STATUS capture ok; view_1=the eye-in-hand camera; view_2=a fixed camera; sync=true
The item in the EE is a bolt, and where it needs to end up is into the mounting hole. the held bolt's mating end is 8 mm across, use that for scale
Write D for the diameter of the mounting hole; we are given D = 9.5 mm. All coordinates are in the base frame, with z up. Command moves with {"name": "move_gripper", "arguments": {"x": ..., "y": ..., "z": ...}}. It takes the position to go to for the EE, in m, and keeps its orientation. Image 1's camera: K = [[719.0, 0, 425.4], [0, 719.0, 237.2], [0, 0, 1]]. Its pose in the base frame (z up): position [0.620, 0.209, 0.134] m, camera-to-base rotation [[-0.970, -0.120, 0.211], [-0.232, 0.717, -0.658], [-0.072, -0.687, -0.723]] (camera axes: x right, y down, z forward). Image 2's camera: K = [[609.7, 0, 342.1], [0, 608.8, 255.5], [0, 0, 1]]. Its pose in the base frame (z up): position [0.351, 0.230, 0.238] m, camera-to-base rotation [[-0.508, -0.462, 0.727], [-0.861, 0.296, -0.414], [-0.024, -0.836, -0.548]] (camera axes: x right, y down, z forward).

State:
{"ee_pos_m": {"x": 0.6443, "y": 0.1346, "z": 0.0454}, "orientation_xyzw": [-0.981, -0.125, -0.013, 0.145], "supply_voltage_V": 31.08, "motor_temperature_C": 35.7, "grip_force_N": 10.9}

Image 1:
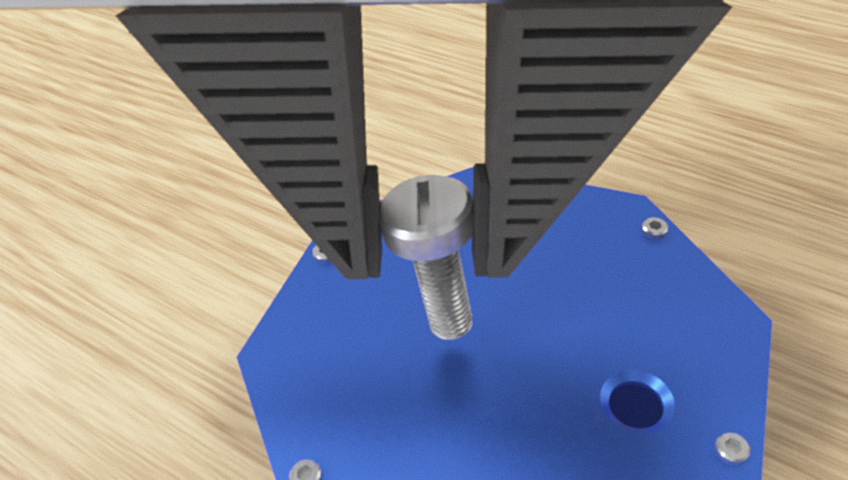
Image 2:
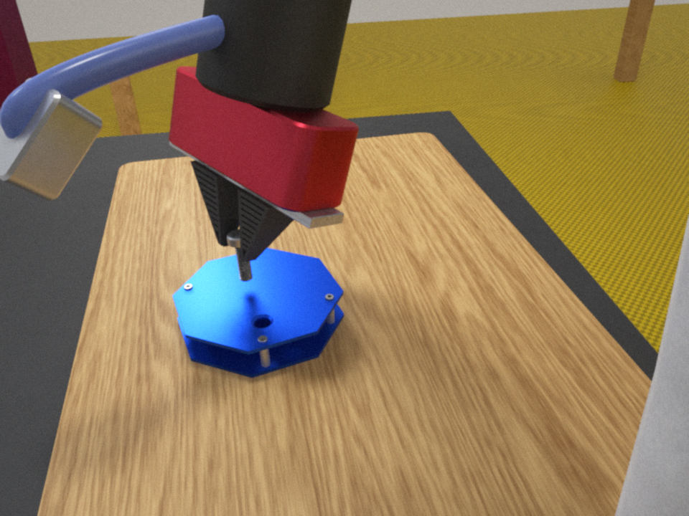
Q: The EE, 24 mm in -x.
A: {"name": "move_gripper", "arguments": {"x": 0.6203, "y": 0.1346, "z": 0.0454}}
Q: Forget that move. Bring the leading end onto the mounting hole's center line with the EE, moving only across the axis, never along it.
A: {"name": "move_gripper", "arguments": {"x": 0.6100, "y": 0.1403, "z": 0.0454}}
